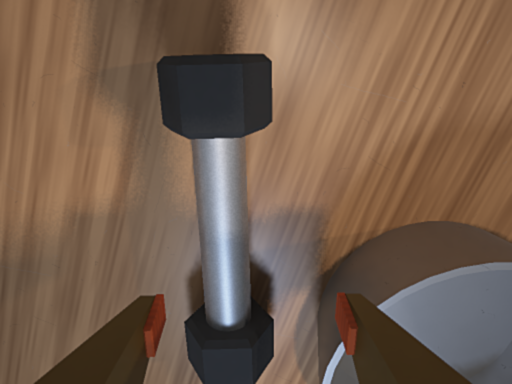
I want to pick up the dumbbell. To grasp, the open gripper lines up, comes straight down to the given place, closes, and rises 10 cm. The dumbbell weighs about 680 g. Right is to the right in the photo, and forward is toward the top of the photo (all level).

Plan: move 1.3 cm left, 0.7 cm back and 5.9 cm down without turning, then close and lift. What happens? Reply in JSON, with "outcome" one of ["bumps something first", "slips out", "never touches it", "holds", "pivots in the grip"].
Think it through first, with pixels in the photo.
Open fingertips: [163, 238] and [279, 238]
Their height above the table: 3.0 cm
Way in: clear.
The fingers overlap it by 0.3 cm from their tips.
They meet a corner or a slope.
That's too steep for friction to hold.
Answer: {"outcome": "slips out"}

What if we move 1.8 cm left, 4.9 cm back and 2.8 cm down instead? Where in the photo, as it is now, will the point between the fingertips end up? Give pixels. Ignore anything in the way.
[210, 359]

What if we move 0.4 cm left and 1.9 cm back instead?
[240, 352]

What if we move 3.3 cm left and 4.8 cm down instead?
[173, 236]

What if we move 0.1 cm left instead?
[247, 305]

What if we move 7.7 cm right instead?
[490, 303]

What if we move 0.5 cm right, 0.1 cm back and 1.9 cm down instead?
[265, 275]

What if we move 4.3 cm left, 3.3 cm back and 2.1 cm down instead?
[141, 342]
